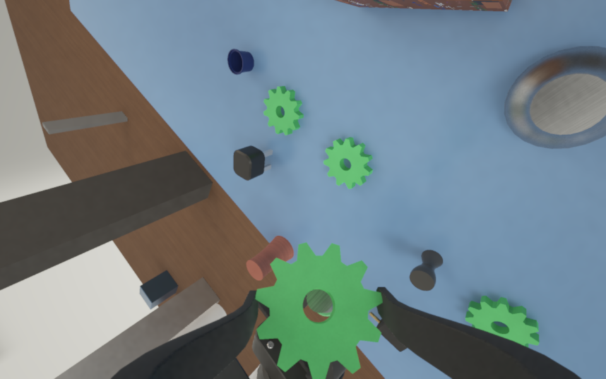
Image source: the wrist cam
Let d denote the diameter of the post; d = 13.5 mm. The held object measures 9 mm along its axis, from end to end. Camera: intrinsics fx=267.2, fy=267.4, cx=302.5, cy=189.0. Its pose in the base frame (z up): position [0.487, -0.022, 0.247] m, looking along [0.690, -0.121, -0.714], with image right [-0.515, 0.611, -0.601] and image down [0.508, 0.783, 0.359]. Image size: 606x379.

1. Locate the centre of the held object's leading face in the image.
(317, 305)

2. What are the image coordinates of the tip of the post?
(319, 297)

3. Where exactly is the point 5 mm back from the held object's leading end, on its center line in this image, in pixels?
(318, 305)

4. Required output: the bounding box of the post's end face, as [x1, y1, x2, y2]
[306, 283, 333, 312]

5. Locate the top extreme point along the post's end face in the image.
(319, 283)

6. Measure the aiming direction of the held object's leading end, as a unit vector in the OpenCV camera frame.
[-0.01, 0.39, 0.92]

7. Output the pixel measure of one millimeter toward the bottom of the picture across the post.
2.2

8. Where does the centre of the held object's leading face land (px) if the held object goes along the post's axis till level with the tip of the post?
(321, 305)

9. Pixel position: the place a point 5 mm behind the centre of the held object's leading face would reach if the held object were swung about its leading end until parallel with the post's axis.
(315, 305)

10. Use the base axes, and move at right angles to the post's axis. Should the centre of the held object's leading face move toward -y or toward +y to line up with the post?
-y

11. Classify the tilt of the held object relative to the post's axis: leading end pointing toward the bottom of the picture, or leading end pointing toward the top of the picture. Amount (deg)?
up, 1.9°

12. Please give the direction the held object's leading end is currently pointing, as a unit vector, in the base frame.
[0.84, 0.18, -0.51]

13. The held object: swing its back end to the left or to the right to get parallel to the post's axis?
left

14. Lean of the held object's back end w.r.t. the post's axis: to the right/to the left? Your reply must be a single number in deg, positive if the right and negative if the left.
15.1

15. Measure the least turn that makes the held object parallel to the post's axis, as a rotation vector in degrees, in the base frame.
[4, 10, 10]

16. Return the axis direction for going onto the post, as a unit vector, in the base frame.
[0.69, 0.36, -0.63]

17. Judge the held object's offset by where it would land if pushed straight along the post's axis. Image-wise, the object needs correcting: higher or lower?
Higher

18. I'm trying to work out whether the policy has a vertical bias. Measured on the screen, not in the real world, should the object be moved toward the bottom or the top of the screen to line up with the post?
Top

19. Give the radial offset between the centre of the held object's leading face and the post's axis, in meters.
0.0037 m
